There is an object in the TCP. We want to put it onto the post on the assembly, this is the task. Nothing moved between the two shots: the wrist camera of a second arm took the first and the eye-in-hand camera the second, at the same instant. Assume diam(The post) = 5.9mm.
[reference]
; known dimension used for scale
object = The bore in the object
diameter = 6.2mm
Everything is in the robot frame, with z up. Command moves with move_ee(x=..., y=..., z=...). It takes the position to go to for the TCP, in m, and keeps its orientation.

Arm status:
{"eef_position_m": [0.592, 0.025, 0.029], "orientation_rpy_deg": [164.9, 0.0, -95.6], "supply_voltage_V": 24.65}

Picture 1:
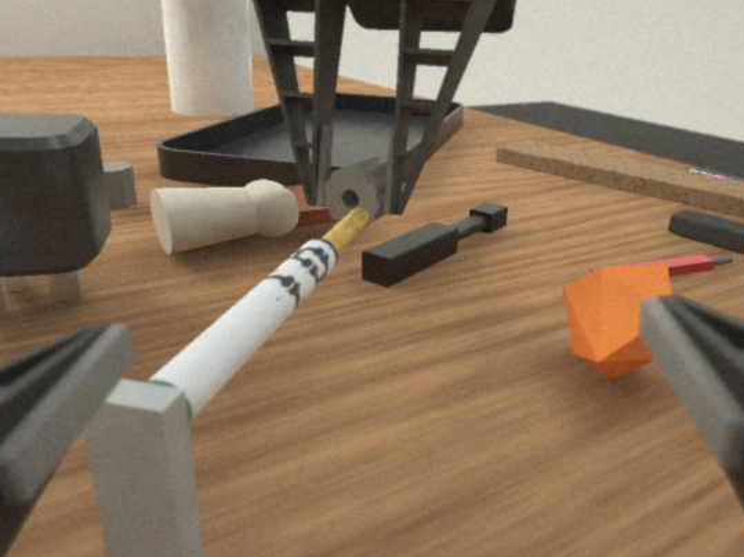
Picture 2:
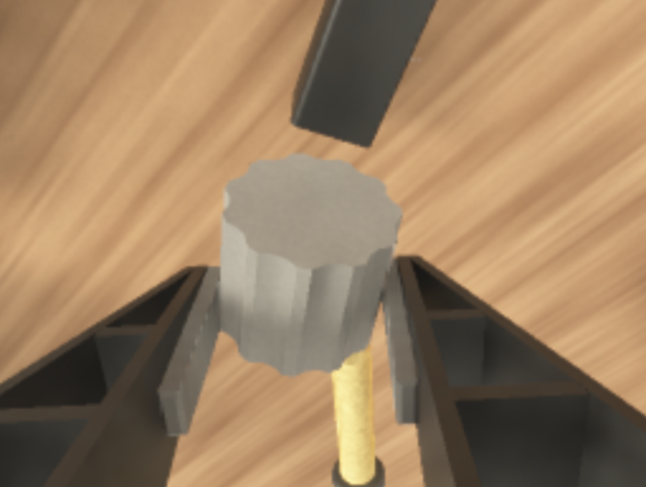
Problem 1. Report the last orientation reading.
[164.9, 0.0, -95.6]
